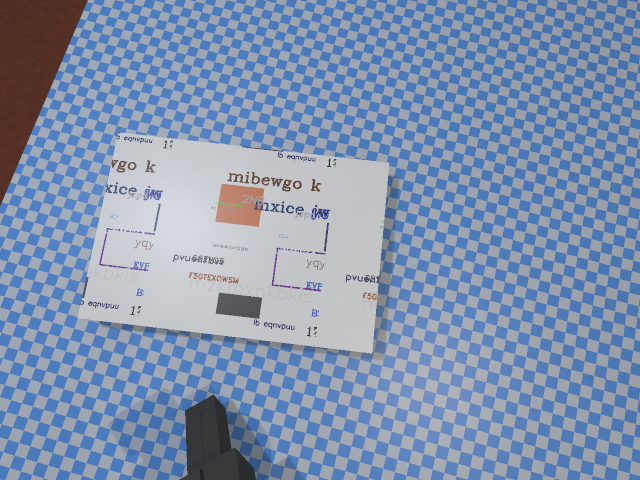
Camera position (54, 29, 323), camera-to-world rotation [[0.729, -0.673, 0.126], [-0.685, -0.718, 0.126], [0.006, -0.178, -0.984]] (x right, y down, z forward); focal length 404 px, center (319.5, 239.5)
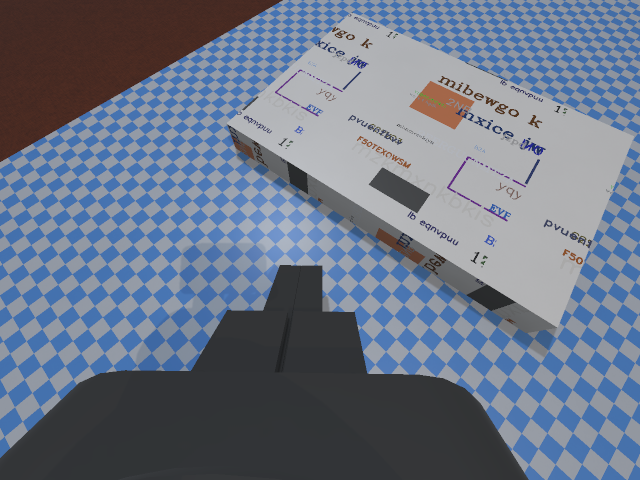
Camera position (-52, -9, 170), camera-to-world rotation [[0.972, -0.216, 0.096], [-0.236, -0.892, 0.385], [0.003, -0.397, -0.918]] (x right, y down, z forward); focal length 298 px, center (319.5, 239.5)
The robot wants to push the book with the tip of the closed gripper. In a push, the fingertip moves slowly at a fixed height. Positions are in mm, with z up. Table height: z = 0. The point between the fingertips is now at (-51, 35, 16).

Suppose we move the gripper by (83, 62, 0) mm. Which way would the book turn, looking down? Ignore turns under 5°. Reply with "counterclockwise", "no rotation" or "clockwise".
no rotation

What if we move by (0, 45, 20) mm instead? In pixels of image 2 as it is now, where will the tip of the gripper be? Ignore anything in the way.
(281, 189)

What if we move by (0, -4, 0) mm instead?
(303, 287)
